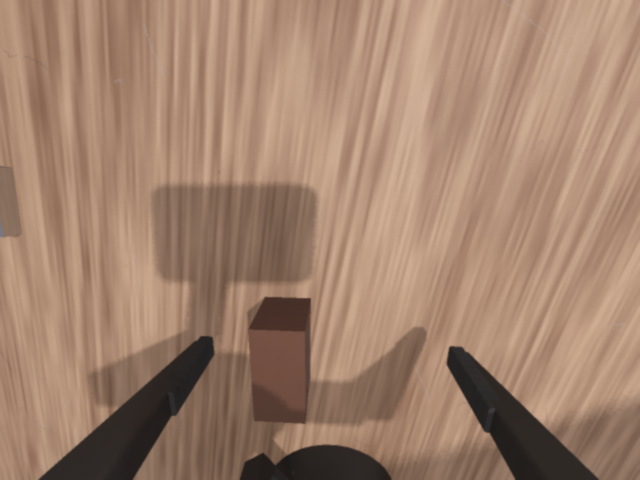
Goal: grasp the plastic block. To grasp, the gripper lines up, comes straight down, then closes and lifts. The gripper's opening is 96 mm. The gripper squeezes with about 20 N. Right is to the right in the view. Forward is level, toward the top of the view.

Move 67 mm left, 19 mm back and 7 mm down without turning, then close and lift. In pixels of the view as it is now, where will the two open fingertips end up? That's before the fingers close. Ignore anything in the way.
(84, 366) and (286, 375)

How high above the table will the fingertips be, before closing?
18 mm

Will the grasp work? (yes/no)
no
